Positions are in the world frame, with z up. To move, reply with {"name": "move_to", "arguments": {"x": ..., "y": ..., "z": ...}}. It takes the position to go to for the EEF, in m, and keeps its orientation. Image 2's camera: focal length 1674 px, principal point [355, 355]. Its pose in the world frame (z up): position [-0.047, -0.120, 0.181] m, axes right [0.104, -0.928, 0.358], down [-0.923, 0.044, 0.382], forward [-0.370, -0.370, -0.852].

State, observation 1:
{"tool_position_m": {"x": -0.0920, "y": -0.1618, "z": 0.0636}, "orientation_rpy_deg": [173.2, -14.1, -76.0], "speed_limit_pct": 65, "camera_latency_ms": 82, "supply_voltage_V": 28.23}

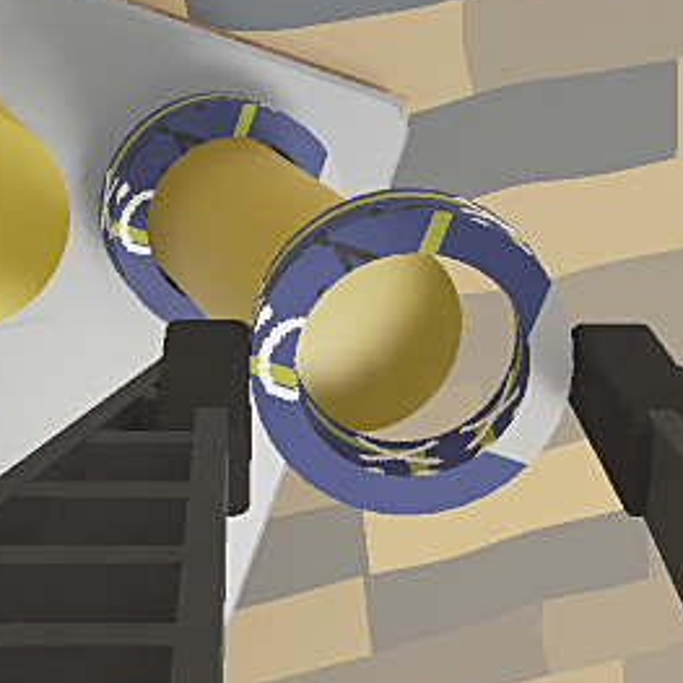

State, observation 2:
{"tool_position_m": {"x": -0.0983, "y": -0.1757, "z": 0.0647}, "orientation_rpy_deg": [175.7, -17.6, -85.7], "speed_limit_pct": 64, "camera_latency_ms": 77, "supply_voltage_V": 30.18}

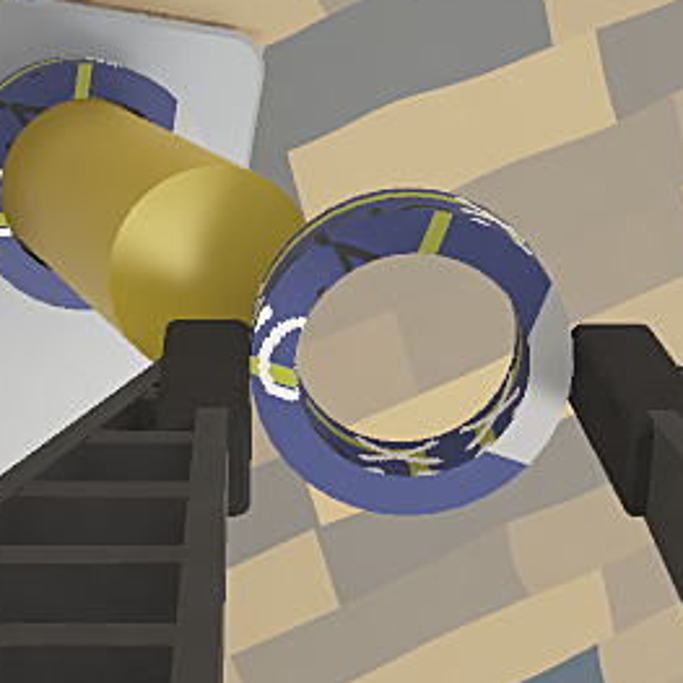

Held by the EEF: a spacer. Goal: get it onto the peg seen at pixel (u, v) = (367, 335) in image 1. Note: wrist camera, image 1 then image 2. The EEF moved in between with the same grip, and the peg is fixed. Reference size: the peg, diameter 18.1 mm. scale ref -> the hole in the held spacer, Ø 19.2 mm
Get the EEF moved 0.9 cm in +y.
{"name": "move_to", "arguments": {"x": -0.0983, "y": -0.1667, "z": 0.0647}}
